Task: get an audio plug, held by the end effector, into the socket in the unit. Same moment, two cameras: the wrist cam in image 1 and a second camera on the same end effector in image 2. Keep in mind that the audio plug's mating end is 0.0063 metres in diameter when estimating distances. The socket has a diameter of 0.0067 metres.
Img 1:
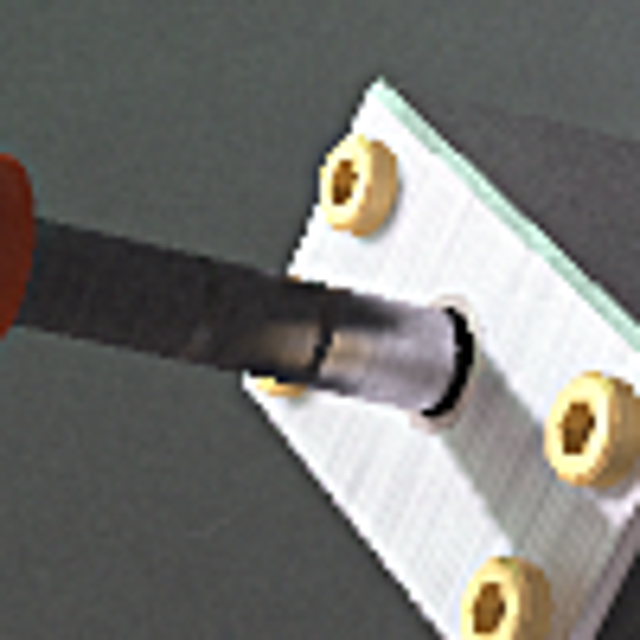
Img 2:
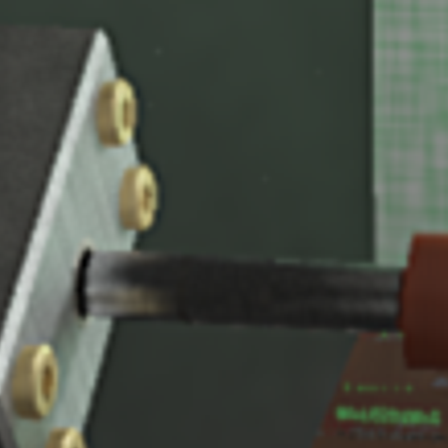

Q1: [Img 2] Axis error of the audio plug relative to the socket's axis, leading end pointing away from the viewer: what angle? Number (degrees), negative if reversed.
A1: 0
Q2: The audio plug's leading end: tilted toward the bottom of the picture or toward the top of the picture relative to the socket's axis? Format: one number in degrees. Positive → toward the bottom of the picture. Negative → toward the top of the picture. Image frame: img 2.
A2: 0
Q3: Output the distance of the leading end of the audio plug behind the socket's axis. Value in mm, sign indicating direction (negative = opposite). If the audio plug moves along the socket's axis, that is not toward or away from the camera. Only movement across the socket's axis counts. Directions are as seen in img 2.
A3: 0
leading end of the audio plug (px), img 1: (438, 362)
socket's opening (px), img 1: (440, 363)
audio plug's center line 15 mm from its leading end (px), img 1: (214, 313)
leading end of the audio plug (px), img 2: (87, 283)
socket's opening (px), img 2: (85, 283)
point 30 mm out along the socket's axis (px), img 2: (410, 299)
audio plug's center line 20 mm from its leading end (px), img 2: (303, 294)
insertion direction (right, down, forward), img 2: [-1.00, -0.05, 0.03]
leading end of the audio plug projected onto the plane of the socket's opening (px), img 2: (85, 283)
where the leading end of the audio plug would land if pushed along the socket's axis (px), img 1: (440, 363)
